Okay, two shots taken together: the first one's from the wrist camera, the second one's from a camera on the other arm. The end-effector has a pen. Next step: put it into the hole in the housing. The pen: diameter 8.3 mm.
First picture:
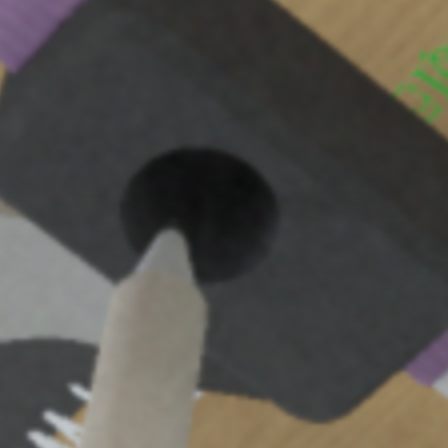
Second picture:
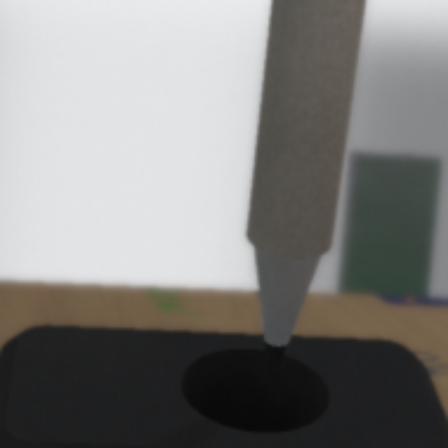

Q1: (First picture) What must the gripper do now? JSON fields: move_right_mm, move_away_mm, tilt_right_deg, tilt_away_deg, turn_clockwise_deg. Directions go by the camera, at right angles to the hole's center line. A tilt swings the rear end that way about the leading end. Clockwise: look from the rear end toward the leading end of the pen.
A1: {"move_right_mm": 2.2, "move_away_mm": -0.1, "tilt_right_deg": 0, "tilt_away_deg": 0, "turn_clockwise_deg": 0}

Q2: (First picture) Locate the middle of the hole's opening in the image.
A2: (199, 216)

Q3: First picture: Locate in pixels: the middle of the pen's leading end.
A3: (174, 221)

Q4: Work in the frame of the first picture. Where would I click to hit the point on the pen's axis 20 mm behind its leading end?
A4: (151, 347)

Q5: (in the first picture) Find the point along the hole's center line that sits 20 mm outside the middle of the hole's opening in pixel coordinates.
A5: (180, 342)

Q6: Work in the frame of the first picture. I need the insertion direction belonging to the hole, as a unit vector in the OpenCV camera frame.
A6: [0.16, -0.52, 0.84]

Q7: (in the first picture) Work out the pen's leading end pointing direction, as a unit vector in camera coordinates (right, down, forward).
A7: [0.16, -0.51, 0.84]

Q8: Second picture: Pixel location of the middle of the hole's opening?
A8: (255, 388)

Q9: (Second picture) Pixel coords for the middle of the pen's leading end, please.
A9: (272, 371)

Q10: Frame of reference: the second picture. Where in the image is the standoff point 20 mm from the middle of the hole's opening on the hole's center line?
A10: (275, 203)

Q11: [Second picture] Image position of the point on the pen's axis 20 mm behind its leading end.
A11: (295, 186)

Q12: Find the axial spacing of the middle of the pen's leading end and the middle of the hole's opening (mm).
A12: 1.2

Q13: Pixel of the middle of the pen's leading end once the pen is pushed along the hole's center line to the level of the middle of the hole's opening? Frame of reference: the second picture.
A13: (271, 381)

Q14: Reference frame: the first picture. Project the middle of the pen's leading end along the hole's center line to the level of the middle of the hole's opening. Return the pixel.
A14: (175, 214)
